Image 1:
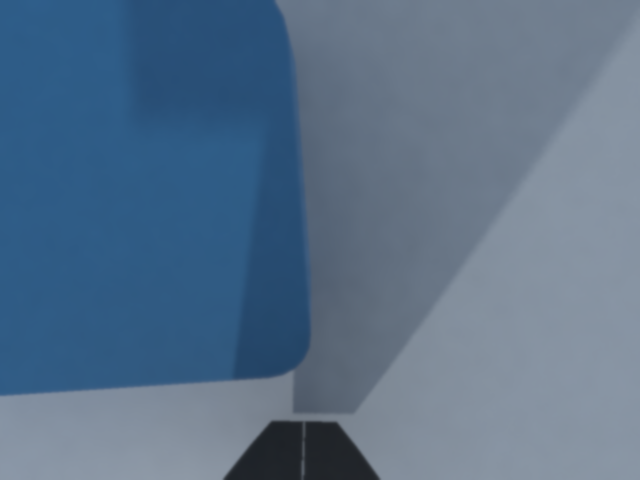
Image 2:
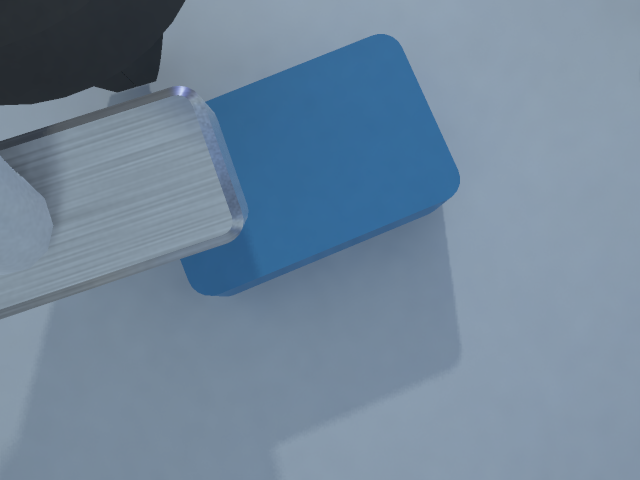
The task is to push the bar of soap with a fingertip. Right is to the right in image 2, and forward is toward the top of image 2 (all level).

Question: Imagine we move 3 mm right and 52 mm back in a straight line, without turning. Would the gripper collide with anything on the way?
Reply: Yes.
